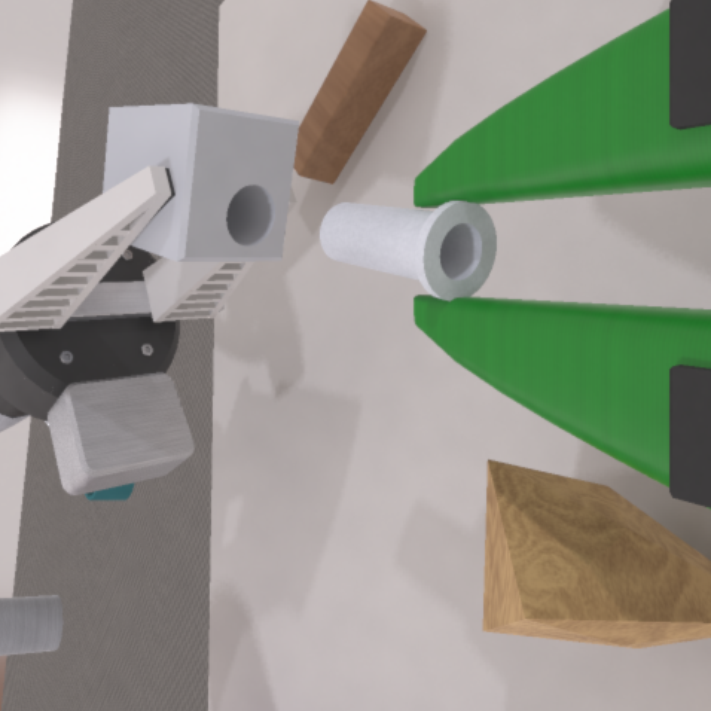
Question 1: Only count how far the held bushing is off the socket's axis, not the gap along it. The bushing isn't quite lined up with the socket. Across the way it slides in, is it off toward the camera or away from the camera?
away
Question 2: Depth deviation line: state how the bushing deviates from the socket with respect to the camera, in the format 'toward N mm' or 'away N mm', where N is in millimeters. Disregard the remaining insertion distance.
away 3.3 mm
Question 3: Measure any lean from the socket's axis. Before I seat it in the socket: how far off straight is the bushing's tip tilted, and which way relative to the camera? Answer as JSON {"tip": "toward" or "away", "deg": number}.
{"tip": "away", "deg": 8}
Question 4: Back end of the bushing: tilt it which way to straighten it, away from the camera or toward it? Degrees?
Away from the camera, 8°
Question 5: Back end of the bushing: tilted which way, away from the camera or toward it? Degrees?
Toward the camera, 8°
